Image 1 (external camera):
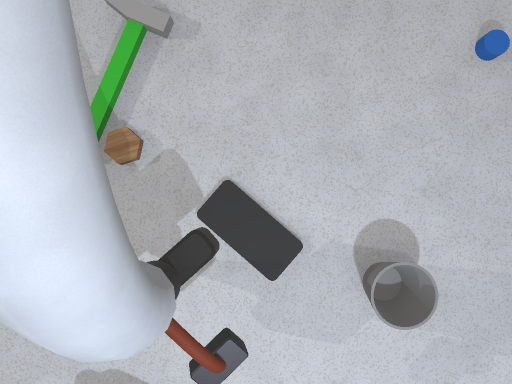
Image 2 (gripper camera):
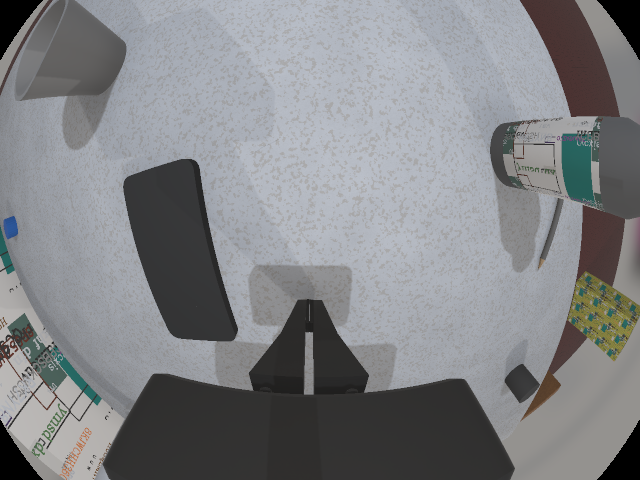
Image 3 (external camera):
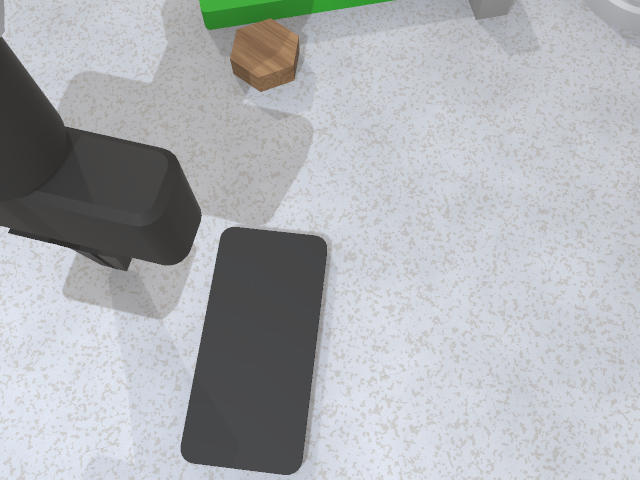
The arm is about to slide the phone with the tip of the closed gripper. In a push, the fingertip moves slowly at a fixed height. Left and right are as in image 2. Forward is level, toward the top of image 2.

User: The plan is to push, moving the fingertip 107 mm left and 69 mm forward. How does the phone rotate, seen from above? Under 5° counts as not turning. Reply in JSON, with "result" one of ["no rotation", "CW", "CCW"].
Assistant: {"result": "CCW"}

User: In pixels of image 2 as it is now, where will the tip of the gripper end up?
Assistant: (162, 215)

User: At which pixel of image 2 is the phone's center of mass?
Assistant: (176, 263)

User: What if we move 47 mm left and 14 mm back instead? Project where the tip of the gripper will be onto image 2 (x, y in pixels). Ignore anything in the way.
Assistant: (250, 317)
